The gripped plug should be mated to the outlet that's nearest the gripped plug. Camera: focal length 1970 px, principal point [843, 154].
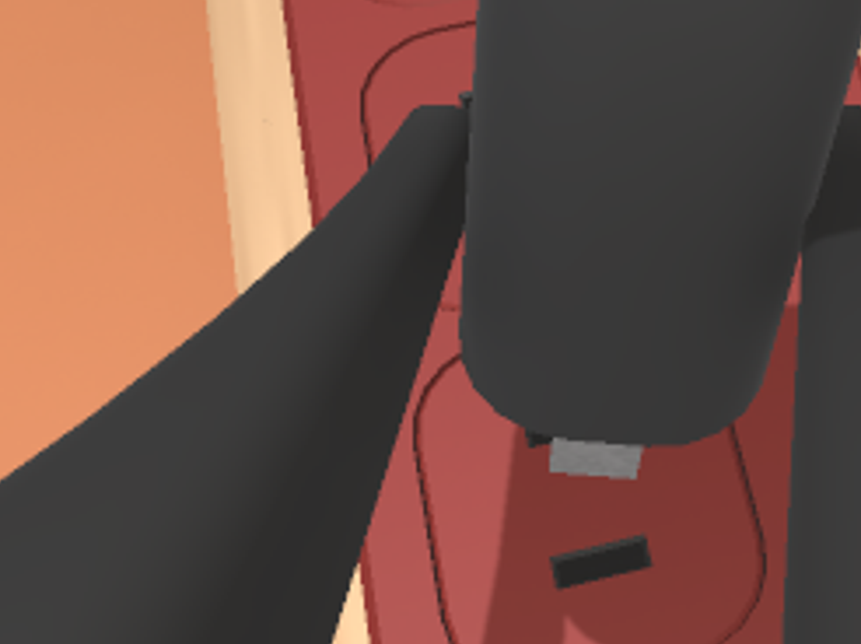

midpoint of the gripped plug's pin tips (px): [599, 393]
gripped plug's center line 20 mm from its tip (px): [624, 240]
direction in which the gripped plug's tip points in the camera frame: [-0.18, 0.61, 0.77]
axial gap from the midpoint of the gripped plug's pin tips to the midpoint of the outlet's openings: 14.8 mm
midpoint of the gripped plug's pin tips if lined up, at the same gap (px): [566, 403]
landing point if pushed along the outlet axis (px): [616, 481]

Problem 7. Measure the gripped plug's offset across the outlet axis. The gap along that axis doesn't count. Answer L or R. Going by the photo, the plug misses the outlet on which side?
R

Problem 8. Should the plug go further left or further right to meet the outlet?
left

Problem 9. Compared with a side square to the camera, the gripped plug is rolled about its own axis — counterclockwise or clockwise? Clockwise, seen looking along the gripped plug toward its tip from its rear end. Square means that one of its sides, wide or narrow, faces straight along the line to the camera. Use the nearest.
counterclockwise

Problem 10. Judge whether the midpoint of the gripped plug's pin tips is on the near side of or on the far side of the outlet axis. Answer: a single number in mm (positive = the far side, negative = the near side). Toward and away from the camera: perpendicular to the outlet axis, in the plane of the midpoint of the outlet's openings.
+0.2

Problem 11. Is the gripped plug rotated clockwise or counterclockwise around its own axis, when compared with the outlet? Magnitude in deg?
15° clockwise

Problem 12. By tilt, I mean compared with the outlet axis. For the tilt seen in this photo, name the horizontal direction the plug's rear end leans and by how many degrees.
Right, 10°
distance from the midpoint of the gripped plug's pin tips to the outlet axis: 2.5 mm
